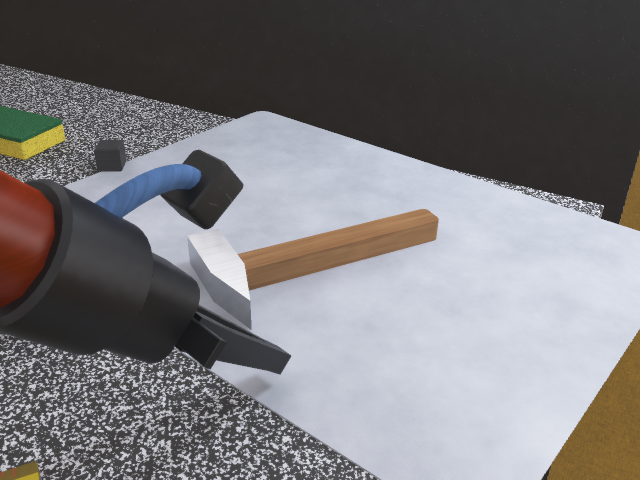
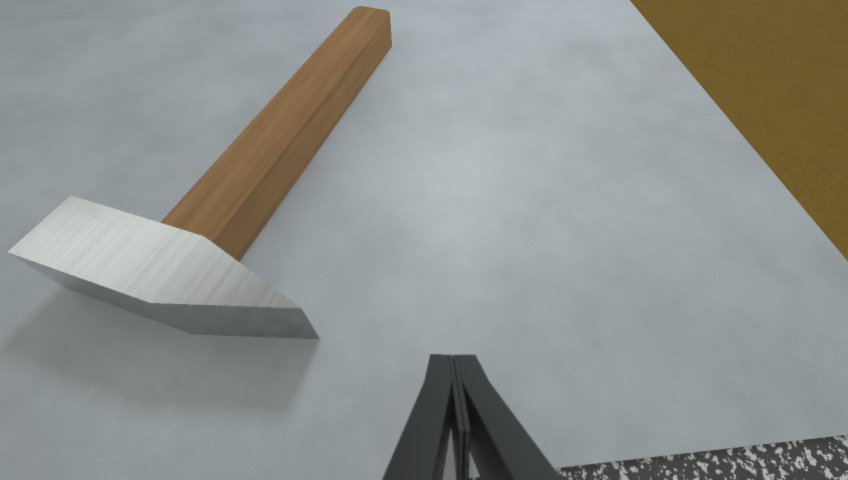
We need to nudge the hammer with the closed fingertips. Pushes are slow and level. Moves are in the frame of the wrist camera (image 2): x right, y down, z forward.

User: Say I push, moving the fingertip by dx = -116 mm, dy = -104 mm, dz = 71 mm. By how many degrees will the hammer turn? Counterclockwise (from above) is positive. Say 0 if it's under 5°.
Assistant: 50

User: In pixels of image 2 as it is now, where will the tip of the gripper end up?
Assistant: [224, 133]

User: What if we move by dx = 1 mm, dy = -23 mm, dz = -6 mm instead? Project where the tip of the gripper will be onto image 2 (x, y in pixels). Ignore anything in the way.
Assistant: [457, 313]

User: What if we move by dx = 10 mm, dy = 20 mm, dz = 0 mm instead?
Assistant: [482, 433]

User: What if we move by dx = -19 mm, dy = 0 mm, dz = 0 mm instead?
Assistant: [399, 377]

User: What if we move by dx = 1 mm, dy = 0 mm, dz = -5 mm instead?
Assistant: [457, 381]
